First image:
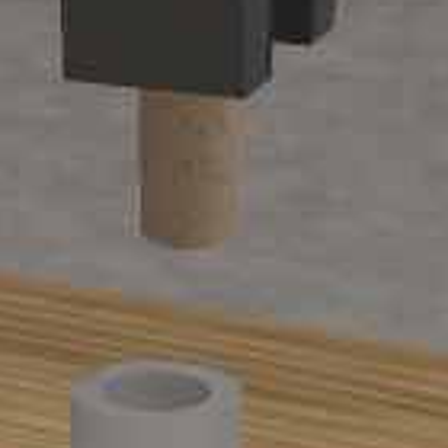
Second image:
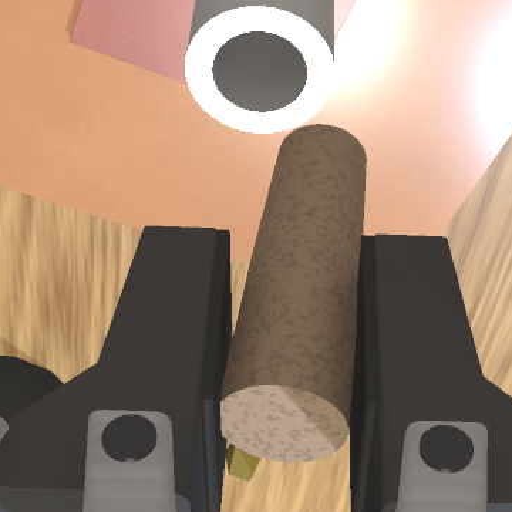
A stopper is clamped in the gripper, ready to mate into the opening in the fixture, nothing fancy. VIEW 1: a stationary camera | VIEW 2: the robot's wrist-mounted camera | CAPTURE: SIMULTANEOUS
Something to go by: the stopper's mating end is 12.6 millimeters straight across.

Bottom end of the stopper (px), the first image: (187, 230)
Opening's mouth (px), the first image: (156, 391)
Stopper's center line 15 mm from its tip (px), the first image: (191, 114)
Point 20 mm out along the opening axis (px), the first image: (159, 232)
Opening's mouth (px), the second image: (259, 72)
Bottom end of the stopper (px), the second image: (322, 158)
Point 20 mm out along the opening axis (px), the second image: (252, 166)
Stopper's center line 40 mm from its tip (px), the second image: (281, 424)
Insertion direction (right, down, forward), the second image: [0.01, -0.72, 0.69]
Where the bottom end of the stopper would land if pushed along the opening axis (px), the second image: (323, 77)
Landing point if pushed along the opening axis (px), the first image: (183, 367)
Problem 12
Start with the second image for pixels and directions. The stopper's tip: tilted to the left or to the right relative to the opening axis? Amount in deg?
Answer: Right, 5 degrees
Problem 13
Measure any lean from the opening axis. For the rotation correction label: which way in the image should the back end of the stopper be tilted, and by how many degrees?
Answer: Right, 5°
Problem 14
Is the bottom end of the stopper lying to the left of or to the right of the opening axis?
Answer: Right
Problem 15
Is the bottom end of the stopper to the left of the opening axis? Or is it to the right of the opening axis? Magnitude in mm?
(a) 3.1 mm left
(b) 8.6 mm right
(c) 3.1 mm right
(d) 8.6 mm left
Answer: b
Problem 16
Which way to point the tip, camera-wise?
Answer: Away from the camera.
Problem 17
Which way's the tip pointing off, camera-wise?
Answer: Toward the camera.
